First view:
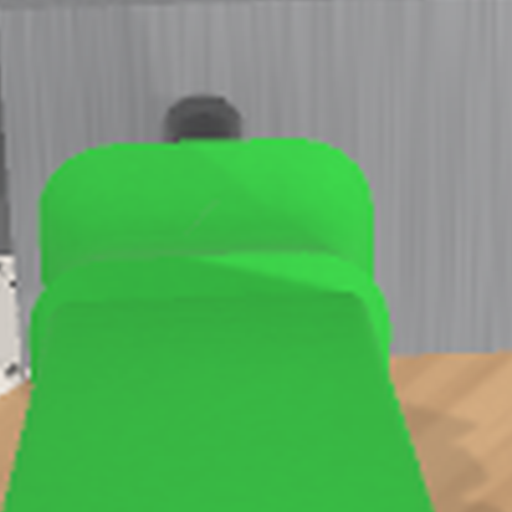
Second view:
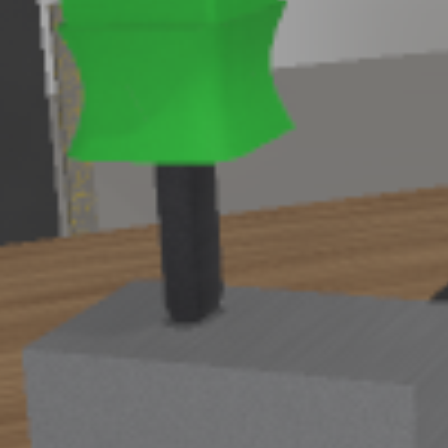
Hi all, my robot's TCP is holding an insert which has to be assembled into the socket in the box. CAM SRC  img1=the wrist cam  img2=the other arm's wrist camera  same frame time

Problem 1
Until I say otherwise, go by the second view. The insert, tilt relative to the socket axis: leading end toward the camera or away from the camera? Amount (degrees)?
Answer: 0 deg

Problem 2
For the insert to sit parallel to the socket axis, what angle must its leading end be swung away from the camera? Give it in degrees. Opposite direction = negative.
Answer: 0
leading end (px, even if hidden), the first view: (203, 162)
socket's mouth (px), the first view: (203, 161)
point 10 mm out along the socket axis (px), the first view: (206, 236)
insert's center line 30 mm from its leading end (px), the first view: (212, 417)
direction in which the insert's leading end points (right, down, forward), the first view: [-0.04, -0.53, 0.84]
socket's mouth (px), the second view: (195, 314)
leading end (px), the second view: (195, 313)
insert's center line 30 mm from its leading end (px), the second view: (174, 28)
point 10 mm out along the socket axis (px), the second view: (189, 222)
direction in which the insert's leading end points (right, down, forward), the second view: [0.11, 0.91, 0.40]
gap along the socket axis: 0.1 mm
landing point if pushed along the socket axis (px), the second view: (195, 314)
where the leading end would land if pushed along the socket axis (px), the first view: (203, 161)

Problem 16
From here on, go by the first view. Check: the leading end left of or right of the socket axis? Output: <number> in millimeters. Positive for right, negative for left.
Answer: 0.0
